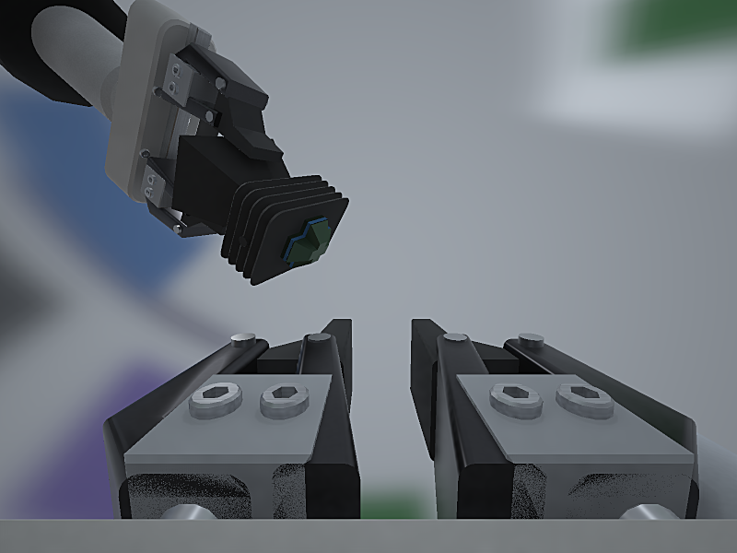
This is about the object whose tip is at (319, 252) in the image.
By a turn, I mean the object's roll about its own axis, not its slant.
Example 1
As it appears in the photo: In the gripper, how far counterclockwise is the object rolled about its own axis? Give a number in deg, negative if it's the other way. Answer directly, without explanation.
+9
